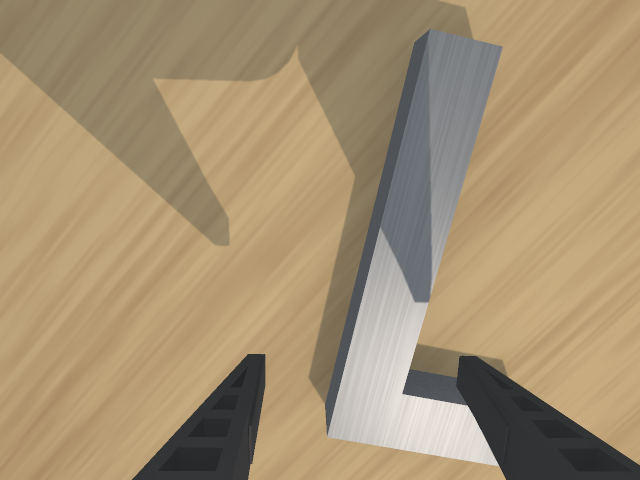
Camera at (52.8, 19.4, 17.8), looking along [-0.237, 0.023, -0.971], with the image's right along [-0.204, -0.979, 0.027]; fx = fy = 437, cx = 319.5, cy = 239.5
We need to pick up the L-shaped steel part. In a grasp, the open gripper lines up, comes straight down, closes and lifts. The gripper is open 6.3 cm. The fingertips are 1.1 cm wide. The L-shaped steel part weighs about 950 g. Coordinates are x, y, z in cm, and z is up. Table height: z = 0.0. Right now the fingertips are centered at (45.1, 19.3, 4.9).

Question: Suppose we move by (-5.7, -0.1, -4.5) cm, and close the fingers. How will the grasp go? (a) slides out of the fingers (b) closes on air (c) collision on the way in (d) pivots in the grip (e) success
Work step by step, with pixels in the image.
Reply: Open fingertips: (306, 427) and (443, 428)
Their height above the table: 0.4 cm
Way in: a finger hits the L-shaped steel part at (456, 457).
Answer: c

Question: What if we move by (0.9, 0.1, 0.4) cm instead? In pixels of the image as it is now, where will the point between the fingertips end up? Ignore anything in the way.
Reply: (354, 353)

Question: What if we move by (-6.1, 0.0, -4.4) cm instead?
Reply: (374, 437)

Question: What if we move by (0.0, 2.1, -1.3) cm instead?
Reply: (298, 363)

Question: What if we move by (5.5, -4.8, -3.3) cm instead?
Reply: (453, 166)
